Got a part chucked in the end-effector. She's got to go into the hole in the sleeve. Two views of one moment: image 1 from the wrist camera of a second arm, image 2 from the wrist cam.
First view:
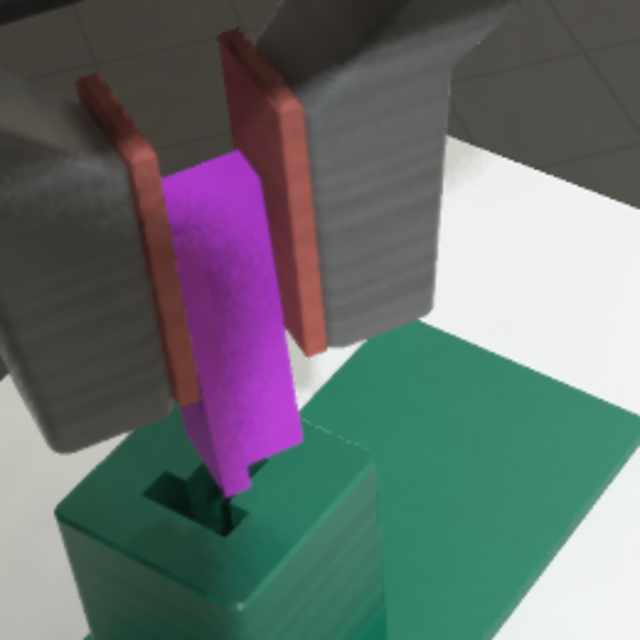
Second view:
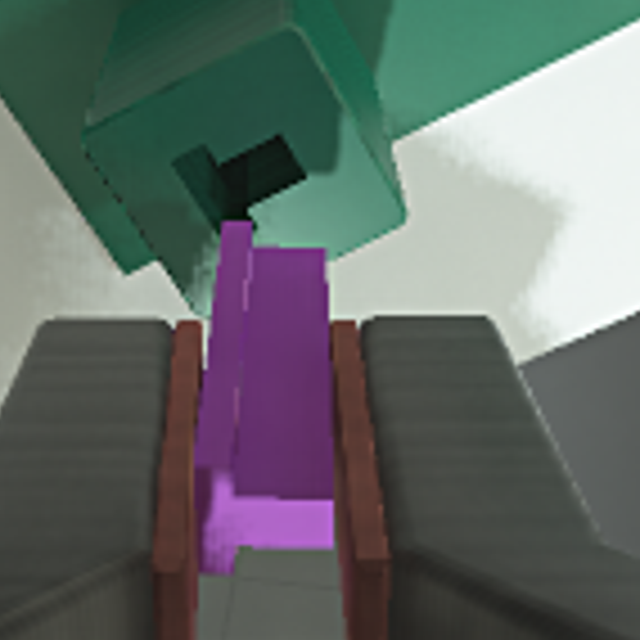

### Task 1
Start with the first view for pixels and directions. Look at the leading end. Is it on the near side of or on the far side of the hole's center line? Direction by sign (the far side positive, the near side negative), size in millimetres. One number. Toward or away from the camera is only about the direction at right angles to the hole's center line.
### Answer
-3.2
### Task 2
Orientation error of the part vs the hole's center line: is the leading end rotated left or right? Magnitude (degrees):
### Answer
1.8 degrees right
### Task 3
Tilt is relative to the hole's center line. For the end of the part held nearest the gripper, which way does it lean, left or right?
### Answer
left
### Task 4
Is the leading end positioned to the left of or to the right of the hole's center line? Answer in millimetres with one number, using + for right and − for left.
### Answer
3.4
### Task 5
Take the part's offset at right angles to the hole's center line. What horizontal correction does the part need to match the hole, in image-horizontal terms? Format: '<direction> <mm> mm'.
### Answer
left 3.4 mm
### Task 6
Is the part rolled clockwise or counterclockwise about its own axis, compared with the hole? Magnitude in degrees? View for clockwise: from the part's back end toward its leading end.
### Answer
28.7 degrees clockwise
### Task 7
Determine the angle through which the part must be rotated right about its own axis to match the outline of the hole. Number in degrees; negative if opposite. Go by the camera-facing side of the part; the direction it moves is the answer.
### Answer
28.7
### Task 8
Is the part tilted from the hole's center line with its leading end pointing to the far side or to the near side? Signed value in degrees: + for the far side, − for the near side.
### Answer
2.0
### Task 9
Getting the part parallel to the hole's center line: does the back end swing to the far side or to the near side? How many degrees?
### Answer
2.0 degrees to the far side
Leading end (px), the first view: (250, 445)
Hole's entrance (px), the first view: (215, 482)
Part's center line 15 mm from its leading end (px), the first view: (224, 319)
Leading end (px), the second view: (275, 266)
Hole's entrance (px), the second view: (245, 180)
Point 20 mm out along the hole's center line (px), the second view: (244, 309)
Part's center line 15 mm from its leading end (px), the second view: (270, 382)
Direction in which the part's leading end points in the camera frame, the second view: [0.06, -0.42, 0.90]
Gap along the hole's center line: 7.3 mm
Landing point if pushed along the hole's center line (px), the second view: (273, 223)
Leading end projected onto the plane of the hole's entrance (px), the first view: (259, 502)
